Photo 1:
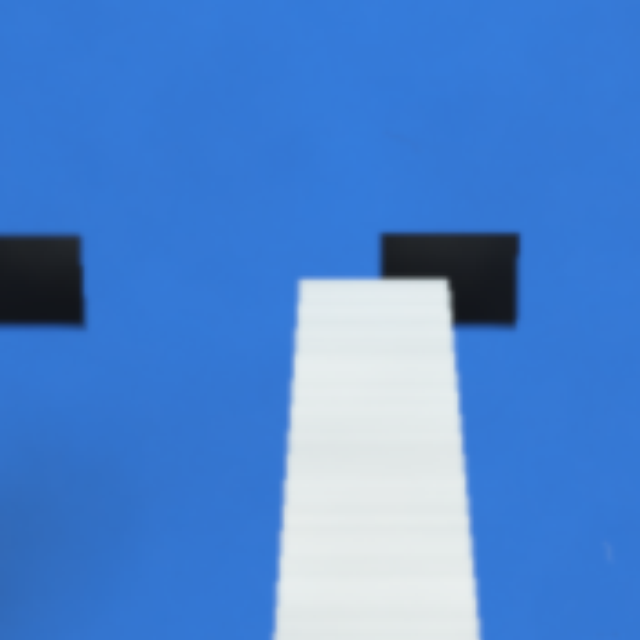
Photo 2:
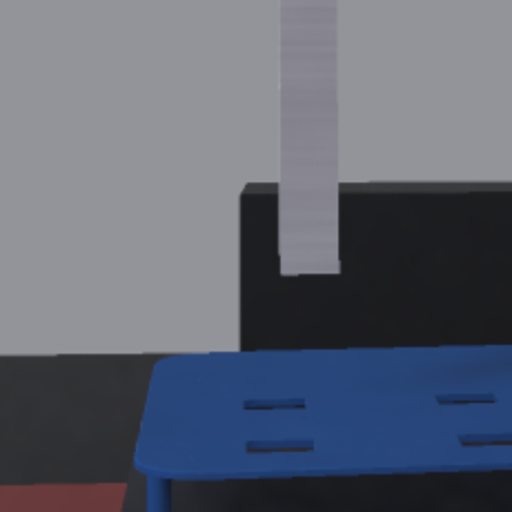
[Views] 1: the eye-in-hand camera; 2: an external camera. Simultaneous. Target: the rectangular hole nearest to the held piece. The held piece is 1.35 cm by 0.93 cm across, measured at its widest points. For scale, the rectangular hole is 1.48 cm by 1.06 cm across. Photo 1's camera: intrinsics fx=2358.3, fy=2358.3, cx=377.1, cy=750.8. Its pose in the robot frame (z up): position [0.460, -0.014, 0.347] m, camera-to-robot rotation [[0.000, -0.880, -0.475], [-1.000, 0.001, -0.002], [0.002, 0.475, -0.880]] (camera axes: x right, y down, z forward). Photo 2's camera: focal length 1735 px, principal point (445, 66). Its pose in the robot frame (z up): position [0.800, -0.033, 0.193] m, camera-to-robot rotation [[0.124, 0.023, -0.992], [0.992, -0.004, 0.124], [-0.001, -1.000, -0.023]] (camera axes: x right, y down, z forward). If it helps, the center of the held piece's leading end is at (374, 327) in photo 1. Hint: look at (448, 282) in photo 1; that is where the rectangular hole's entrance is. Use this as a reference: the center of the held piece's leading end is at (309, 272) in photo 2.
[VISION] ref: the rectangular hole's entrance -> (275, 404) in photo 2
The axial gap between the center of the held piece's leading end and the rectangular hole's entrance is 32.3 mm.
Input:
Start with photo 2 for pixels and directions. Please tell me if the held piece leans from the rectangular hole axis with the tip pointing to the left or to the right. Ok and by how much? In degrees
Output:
0 deg
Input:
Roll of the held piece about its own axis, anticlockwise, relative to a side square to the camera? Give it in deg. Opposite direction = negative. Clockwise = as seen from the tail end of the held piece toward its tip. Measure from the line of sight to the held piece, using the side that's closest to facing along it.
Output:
3
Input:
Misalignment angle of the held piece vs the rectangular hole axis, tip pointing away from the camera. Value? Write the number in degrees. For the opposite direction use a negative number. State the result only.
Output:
-2
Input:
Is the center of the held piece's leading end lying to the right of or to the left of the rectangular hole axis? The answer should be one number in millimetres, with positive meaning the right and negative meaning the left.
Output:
8.1
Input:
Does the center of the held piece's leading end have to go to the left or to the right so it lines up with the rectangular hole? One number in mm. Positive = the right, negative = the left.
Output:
-8.1
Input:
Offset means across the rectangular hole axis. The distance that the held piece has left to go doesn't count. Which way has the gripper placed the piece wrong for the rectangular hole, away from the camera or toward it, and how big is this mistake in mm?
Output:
Toward the camera, 5.4 mm.
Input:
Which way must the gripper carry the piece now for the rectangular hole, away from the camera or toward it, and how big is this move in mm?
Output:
Away from the camera, 5.4 mm.
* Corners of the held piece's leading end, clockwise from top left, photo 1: (300, 279), (447, 279), (445, 374), (302, 374)
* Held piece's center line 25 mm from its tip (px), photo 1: (374, 431)
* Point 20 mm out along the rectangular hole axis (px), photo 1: (454, 343)
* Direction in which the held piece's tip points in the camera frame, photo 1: [0.00, -0.51, 0.86]
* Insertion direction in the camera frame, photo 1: [0.00, -0.48, 0.88]
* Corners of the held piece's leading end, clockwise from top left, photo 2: (280, 270), (336, 269), (339, 273), (281, 274)
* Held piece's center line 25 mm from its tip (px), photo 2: (308, 166)
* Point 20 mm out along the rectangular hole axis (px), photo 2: (274, 320)
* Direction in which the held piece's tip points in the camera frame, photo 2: [0.01, 1.00, -0.01]
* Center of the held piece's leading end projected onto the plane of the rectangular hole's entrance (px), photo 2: (309, 408)
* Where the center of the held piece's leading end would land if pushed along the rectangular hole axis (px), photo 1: (373, 229)
